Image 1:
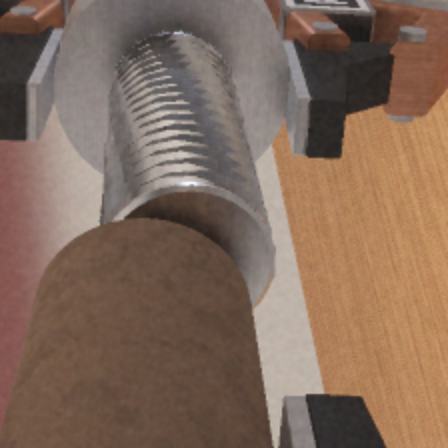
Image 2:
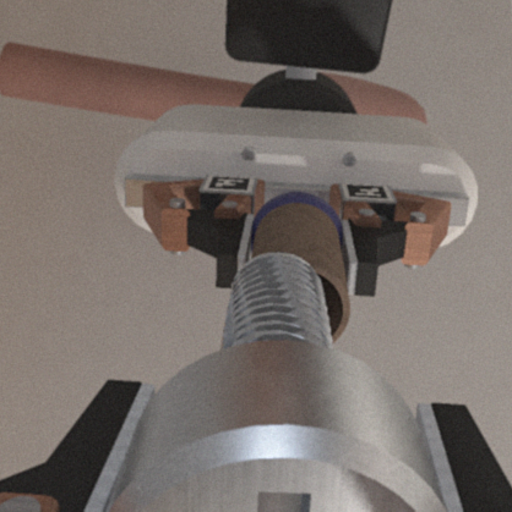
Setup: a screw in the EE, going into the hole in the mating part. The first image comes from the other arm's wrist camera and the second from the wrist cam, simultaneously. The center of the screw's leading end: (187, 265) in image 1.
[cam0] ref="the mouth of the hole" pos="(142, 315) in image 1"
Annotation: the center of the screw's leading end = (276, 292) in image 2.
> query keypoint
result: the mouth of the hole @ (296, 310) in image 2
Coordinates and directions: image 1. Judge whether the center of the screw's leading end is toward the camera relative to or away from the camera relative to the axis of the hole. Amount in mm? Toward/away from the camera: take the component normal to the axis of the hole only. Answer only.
toward, 5.1 mm
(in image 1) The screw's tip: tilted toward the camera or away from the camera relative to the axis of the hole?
away
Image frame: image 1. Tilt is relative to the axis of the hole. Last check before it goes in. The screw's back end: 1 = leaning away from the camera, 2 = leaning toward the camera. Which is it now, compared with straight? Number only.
2
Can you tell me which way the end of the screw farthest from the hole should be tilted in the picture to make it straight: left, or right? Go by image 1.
Right
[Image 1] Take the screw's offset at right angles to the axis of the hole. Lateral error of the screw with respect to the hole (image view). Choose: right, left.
Right
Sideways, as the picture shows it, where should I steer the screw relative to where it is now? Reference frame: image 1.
Further left
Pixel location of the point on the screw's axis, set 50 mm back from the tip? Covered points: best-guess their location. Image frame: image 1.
(172, 95)
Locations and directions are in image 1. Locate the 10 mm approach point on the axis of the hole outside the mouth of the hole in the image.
(144, 269)
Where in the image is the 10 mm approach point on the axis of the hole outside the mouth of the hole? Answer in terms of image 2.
(296, 335)
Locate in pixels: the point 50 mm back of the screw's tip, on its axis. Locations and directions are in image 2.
(277, 455)
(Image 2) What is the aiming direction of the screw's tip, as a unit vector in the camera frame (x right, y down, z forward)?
[-0.03, -0.28, 0.96]
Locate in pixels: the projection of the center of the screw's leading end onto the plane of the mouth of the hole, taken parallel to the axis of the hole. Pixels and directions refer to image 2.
(277, 288)
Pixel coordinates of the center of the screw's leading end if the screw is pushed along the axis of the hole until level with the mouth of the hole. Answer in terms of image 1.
(187, 274)
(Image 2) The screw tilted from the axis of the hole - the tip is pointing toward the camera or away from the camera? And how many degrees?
away, 3 deg
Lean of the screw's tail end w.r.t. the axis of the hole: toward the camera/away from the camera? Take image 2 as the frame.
toward
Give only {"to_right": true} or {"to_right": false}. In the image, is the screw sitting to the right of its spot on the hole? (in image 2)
{"to_right": false}
